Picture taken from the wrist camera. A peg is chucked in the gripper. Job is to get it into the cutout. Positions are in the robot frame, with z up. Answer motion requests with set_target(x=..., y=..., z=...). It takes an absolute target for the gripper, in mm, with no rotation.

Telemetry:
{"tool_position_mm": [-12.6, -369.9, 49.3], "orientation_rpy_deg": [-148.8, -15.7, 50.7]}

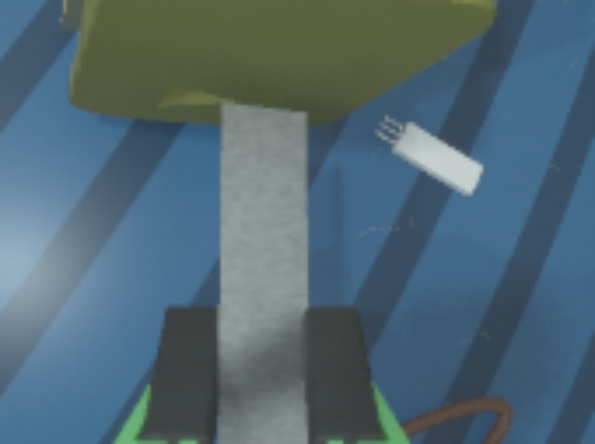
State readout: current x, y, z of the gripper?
[-12.6, -369.9, 49.3]
